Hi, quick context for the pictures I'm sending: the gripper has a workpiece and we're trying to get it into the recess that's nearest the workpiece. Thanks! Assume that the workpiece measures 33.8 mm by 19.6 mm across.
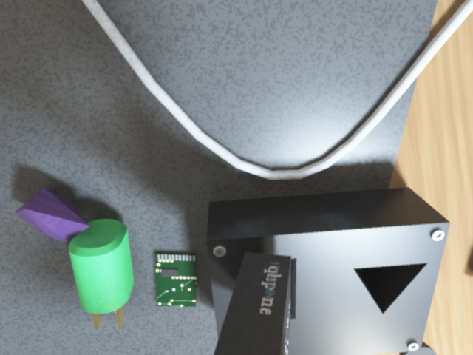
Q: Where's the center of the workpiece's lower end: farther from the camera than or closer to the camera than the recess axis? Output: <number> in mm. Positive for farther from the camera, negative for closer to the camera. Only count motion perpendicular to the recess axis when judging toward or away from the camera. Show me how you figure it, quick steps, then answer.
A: Leading end at (268, 284), recess at (271, 291)
Gap along the axis ≈ 8.9 mm
Pushed straight in, it lands at (266, 271)
Its miss has a component of 20.9 px closer to the camera
Scale that way ≈ 1.63 px/mm
Offset = 20.9 / 1.63 = 12.8 mm
=> -12.8
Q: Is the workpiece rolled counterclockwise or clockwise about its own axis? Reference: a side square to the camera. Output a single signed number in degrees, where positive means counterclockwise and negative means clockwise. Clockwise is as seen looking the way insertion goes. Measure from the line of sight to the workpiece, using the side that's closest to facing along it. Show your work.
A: Across its leading end, its midline runs from (247, 282) to (290, 287)
Square to the camera, that would run from (247, 279) to (290, 289)
So it's rolled about 9° counterclockwise
=> 9
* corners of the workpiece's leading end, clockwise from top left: (245, 251), (291, 255), (290, 315), (248, 310)
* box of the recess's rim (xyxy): [249, 261, 292, 319]
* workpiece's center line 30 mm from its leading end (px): (258, 341)
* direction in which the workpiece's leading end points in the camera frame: [0.21, -0.41, 0.88]
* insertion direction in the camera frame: [-0.04, -0.41, 0.91]
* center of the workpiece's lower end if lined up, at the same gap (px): (274, 305)
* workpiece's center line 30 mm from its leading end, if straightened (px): (279, 342)
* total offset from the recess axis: 12.8 mm
